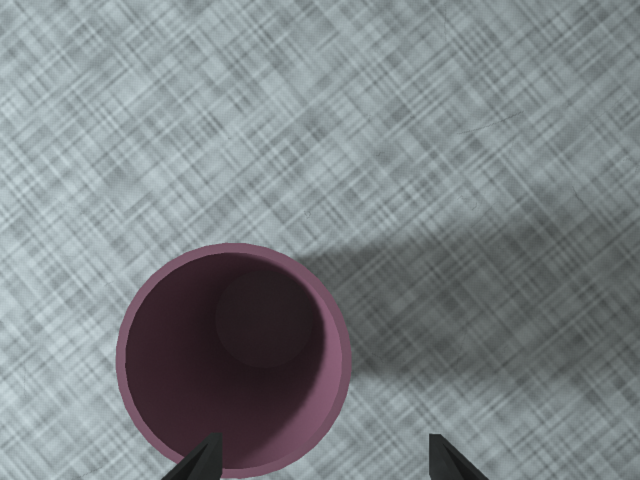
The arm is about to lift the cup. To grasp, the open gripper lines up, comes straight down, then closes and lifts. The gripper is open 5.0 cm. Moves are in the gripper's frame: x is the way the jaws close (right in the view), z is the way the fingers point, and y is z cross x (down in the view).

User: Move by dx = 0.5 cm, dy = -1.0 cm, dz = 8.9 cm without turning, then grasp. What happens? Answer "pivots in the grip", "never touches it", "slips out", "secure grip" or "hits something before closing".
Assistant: secure grip

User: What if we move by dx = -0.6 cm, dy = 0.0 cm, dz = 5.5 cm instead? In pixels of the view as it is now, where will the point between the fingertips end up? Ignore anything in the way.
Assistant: (309, 389)

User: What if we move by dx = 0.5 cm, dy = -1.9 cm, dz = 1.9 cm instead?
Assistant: (344, 359)

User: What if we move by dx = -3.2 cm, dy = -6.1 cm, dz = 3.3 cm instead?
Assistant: (220, 208)

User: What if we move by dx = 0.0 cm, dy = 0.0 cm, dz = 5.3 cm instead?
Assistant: (325, 390)
